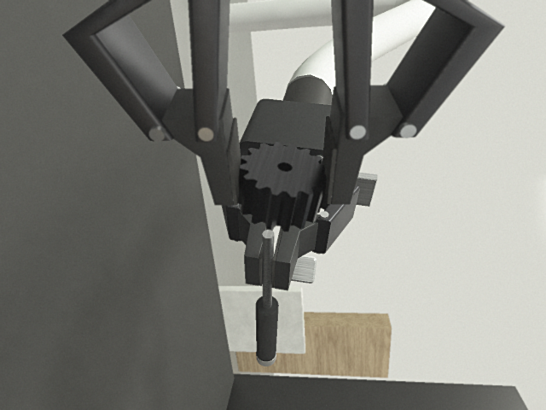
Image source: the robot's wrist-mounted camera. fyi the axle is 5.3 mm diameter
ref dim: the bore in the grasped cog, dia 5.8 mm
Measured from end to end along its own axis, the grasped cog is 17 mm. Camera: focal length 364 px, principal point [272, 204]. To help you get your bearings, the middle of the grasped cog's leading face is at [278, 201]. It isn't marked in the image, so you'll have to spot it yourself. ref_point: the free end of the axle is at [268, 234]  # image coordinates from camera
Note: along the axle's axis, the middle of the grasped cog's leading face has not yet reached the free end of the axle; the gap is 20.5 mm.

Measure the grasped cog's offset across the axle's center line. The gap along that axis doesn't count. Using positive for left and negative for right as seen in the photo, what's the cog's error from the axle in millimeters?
-4.0 mm

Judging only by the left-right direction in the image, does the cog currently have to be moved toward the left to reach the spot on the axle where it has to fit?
Yes

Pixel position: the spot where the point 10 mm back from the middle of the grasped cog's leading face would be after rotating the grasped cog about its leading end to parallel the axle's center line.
[279, 182]

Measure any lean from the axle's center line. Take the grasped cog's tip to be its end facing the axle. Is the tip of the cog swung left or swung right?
It's swung left.

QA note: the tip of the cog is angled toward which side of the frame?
Left

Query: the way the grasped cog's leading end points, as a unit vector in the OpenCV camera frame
[-0.12, 0.74, 0.66]

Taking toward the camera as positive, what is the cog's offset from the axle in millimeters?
1.0 mm

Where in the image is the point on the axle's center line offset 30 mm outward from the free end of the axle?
[269, 181]

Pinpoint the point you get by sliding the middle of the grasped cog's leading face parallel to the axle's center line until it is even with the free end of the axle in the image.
[277, 235]
